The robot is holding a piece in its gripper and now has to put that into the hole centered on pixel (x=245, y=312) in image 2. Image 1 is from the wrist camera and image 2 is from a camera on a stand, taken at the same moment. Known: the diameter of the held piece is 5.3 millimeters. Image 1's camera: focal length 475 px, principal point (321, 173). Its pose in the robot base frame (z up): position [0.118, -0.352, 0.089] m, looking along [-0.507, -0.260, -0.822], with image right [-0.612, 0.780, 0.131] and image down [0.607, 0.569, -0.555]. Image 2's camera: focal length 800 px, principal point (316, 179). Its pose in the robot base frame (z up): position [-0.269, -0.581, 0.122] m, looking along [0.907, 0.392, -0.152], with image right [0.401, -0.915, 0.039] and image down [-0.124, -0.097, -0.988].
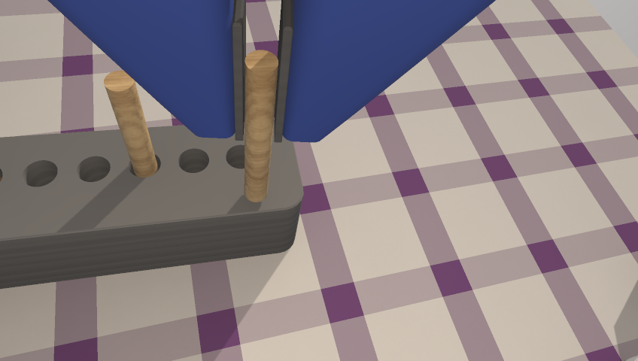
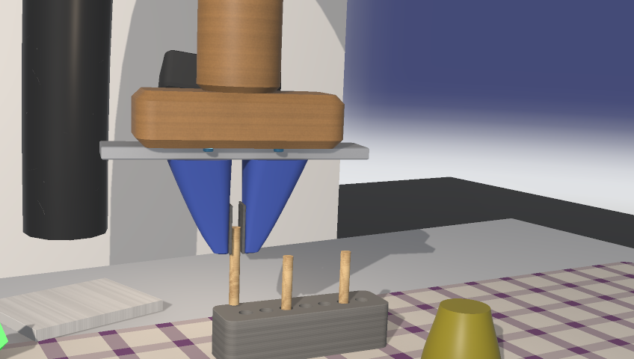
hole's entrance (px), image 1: (240, 156)
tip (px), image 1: (256, 192)
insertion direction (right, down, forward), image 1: [-0.13, 0.55, 0.82]
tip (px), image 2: (233, 303)
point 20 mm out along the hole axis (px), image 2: (247, 273)
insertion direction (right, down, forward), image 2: [-0.04, 0.99, 0.15]
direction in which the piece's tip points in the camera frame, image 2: [-0.03, 0.99, 0.15]
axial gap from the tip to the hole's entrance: 1.3 mm
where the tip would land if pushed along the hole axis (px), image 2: (233, 306)
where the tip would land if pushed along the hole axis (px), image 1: (255, 195)

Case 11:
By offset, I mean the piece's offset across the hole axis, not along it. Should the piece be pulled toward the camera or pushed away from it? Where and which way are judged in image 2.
pulled

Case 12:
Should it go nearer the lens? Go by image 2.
Yes

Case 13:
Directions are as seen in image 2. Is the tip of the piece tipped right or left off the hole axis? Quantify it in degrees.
0°

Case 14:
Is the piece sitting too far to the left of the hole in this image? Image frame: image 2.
Yes

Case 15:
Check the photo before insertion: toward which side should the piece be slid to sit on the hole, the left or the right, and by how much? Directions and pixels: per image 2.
The right, 6.1 mm

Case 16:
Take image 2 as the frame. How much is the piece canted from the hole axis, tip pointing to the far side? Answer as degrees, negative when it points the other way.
0

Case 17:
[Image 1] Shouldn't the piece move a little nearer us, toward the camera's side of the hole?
No

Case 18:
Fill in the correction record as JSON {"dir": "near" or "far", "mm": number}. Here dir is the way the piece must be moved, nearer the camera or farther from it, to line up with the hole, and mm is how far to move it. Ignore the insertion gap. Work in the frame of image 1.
{"dir": "far", "mm": 10.8}
